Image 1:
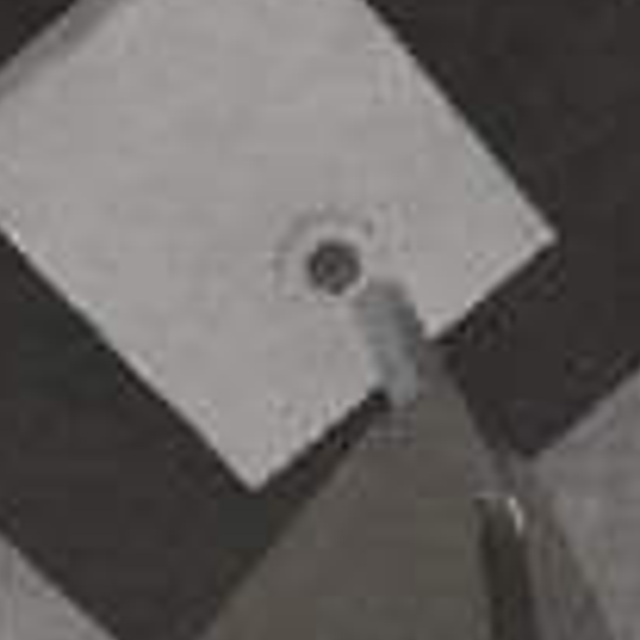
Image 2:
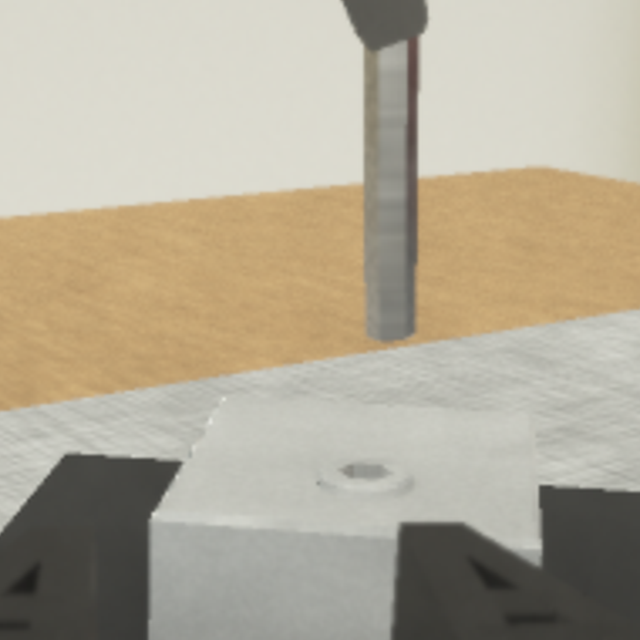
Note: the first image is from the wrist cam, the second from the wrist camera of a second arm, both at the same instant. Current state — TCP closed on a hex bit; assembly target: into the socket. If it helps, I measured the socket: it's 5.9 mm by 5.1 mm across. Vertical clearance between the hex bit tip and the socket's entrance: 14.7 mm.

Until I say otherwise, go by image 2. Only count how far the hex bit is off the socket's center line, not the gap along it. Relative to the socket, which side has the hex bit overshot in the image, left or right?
Right
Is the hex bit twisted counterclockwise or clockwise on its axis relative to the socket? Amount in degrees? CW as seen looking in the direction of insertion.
Can't tell exactly from this view: somewhere between 2.0° clockwise and 26.0° counterclockwise. I'd look again from closer, or from another side.
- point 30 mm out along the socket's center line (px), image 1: [404, 379]
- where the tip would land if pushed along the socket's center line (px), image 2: [381, 472]
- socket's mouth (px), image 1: [333, 267]
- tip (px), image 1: [379, 303]
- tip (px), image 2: [390, 336]
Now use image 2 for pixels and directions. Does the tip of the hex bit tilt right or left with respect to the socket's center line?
right
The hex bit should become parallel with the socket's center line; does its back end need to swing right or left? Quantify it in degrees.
right, 3.4°
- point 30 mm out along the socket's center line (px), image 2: [382, 184]
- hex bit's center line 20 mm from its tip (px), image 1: [423, 396]
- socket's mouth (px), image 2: [365, 471]
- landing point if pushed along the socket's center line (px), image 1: [346, 255]
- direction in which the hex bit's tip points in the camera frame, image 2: [0.05, 0.92, 0.39]
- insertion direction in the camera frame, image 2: [-0.01, 0.92, 0.40]
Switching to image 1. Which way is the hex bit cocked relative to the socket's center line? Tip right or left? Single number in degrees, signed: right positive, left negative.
2.6
